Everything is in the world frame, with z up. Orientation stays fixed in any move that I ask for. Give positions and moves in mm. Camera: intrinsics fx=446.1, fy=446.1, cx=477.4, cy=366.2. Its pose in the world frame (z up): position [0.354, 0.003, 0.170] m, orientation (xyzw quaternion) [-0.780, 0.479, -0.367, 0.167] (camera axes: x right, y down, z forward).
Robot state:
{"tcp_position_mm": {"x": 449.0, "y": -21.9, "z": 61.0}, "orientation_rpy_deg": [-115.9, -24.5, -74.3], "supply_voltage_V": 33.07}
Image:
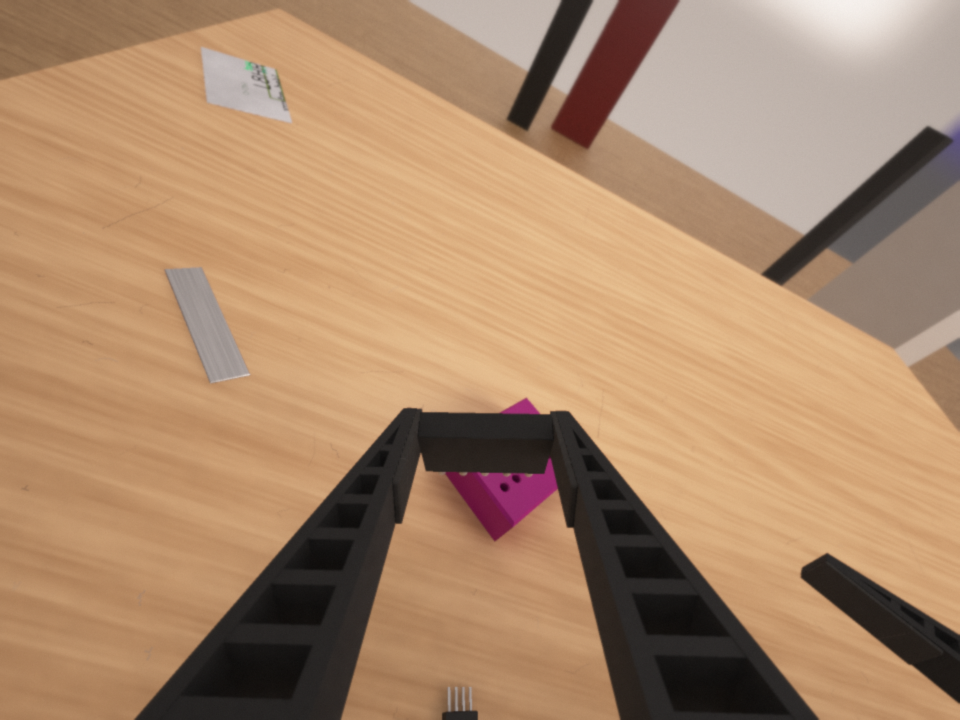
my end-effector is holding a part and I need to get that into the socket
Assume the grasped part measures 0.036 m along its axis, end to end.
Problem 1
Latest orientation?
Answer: [-115.9, -24.5, -74.3]

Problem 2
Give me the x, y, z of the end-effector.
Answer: {"x": 449.0, "y": -21.9, "z": 61.0}

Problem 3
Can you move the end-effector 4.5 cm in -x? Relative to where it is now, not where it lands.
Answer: {"x": -45.0, "y": 0.0, "z": 0.0}
